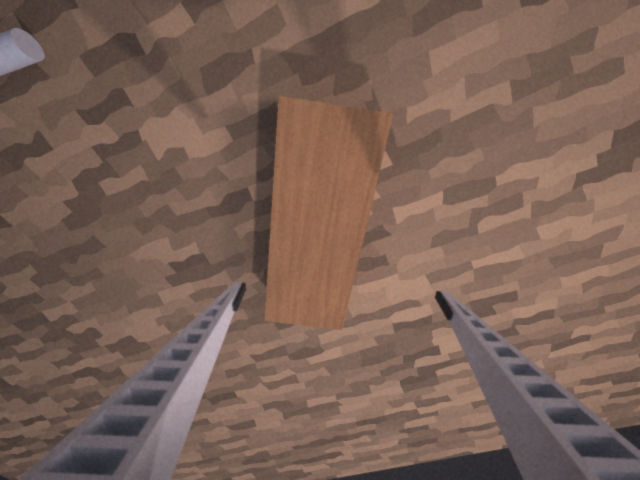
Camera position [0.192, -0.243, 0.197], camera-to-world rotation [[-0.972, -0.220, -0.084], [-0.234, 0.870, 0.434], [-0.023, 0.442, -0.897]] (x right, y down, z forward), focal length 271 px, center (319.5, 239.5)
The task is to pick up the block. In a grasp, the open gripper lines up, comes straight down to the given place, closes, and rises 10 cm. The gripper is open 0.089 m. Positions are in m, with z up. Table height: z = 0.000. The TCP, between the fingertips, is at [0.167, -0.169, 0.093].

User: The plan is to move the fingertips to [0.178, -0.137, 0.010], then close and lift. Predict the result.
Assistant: It's held firmly, and lifts cleanly.

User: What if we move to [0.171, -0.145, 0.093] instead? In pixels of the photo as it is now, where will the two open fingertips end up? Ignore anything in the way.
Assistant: [232, 322] and [407, 329]

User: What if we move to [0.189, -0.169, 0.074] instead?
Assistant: [214, 254] and [381, 261]
